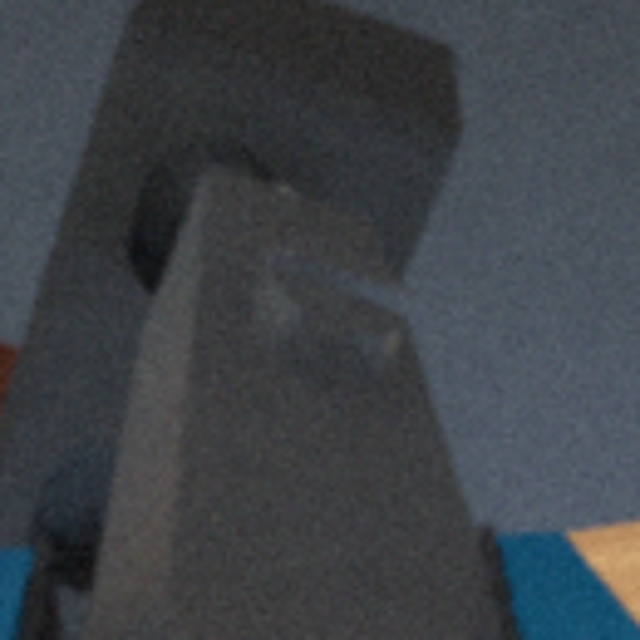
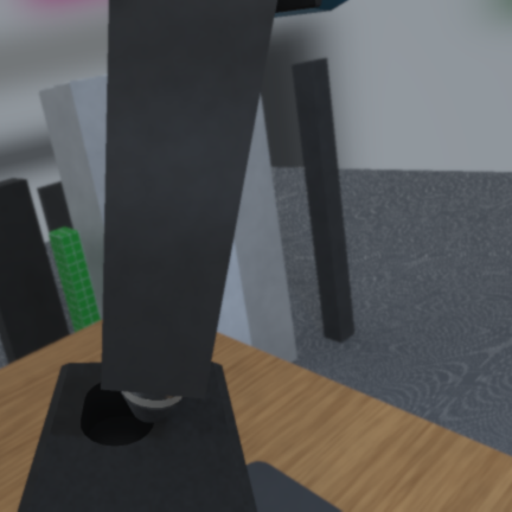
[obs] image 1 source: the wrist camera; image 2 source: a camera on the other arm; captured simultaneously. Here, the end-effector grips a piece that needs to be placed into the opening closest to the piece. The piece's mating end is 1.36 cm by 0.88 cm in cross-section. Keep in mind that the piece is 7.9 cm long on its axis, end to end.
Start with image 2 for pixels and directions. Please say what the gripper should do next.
Tilt the piece's rear end 5.1 deg left, pivoting on its tip. Shift the piece 4.7 mm left. Then slide it straight in.
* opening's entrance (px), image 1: (200,223)
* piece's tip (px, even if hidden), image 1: (255,241)
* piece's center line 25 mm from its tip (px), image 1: (259,375)
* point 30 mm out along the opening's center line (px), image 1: (155,376)
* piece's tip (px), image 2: (150,405)
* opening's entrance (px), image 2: (118,408)
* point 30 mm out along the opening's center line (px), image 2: (112,215)
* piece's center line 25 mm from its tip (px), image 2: (165,248)
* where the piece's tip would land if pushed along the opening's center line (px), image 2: (150,407)
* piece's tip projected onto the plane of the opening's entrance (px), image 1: (255,240)
